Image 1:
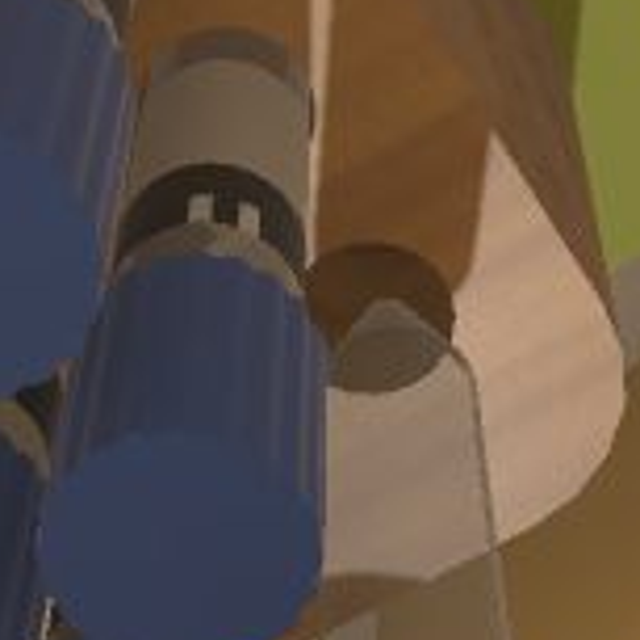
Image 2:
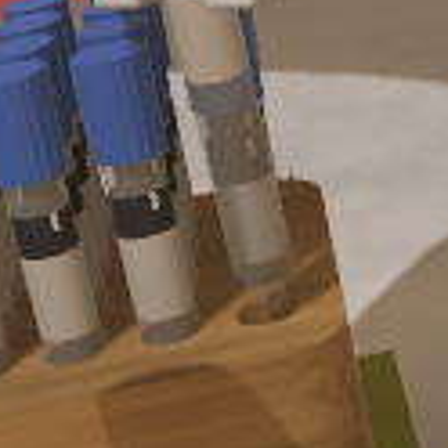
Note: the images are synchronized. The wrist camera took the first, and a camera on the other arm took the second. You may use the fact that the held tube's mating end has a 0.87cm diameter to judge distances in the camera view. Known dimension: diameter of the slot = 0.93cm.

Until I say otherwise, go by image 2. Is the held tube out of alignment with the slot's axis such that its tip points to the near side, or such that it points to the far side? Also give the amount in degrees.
5° to the far side
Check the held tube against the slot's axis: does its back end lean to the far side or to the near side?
near side
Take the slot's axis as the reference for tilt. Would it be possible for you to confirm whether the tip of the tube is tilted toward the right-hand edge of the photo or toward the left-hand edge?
It is tilted toward the right-hand edge.
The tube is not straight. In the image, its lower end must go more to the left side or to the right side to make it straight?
left
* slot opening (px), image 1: (370, 319)
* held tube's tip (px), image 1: (387, 315)
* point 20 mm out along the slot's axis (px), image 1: (373, 514)
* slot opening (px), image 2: (267, 311)
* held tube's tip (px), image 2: (273, 308)
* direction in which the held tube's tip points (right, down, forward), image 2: [0.11, 0.84, 0.53]
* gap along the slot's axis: 0 mm
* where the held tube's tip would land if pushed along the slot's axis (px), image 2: (274, 310)
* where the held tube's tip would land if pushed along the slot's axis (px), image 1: (387, 312)
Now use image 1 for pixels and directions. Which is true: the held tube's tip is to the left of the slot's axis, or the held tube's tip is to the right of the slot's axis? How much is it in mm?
1 mm right
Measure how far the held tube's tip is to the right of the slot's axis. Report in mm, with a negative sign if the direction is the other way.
1
